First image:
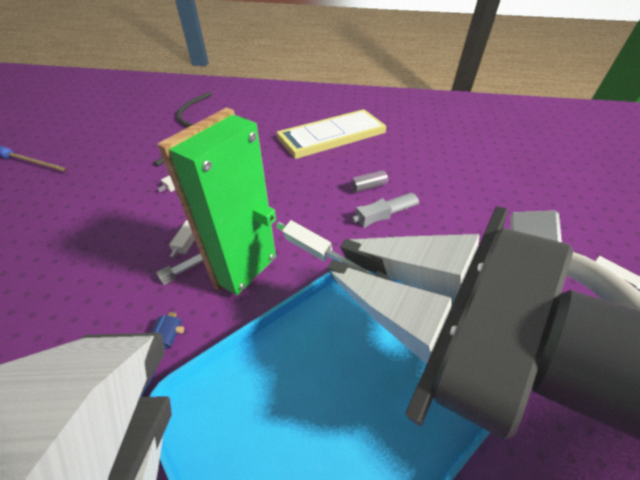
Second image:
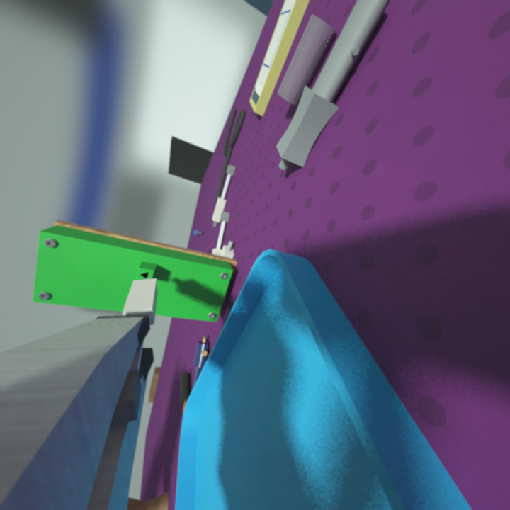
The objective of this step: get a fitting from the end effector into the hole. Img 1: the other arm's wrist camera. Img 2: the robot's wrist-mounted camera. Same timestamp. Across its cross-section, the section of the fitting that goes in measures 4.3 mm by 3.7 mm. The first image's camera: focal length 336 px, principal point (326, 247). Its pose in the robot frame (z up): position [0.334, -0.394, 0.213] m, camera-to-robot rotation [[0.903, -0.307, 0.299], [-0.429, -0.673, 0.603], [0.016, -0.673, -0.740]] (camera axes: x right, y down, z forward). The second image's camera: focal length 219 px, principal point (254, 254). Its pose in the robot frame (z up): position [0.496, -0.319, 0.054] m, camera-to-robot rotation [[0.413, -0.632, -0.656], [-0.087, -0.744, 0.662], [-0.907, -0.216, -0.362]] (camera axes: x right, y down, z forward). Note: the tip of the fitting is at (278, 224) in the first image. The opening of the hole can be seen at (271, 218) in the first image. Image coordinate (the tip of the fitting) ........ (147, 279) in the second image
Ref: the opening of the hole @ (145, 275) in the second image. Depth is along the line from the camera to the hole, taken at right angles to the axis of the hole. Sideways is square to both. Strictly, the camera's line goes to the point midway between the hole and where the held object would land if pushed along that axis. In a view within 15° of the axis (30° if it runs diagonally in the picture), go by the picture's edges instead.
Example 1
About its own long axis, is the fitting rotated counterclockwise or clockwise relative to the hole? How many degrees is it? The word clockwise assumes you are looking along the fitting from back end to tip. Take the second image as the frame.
Can't tell exactly from this view: probably between 14 deg clockwise and 22 deg counterclockwise. A closer look or another angle would help.
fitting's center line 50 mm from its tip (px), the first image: (342, 261)
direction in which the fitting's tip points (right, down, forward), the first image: [-0.82, -0.47, 0.33]
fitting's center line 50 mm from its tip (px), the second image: (135, 335)
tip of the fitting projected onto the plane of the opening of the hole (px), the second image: (148, 276)
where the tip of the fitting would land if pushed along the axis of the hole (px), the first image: (271, 221)
